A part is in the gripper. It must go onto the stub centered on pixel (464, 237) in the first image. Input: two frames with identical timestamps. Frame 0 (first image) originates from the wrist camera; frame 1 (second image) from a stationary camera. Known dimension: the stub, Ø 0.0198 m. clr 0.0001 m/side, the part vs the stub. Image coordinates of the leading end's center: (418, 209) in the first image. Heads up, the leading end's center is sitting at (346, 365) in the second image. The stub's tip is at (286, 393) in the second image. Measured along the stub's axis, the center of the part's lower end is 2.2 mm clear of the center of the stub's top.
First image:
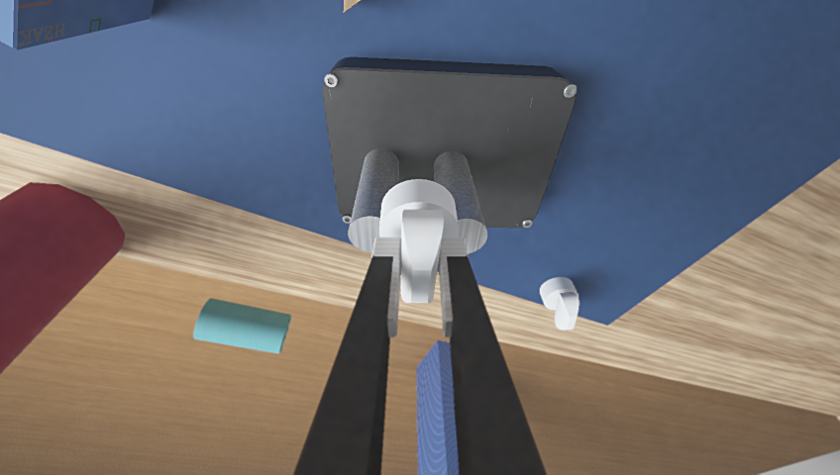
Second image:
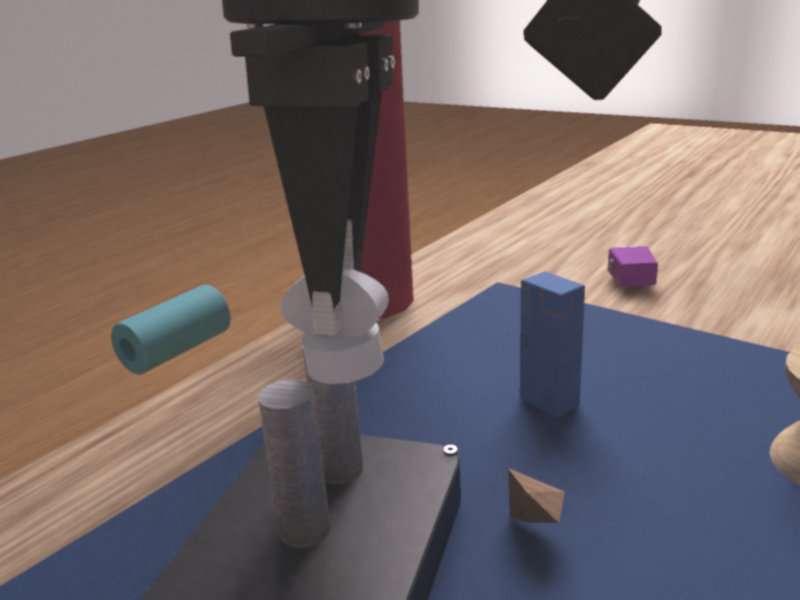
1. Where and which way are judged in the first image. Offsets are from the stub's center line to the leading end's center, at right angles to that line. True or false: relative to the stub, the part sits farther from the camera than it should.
False

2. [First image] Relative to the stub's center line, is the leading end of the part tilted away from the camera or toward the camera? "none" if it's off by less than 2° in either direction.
toward

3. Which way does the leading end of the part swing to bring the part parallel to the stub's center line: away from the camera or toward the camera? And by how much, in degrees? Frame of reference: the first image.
5° away

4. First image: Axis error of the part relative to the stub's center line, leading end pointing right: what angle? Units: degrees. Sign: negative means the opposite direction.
1

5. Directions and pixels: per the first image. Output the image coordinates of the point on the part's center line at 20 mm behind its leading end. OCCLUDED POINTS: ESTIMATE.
(419, 246)

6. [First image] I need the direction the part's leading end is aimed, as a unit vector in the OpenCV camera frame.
[-0.02, -0.71, 0.71]

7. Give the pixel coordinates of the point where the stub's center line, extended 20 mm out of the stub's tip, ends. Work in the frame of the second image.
(279, 343)

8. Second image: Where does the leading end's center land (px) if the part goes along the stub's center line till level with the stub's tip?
(346, 370)

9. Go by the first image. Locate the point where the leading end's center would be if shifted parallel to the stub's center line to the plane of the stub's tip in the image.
(418, 206)
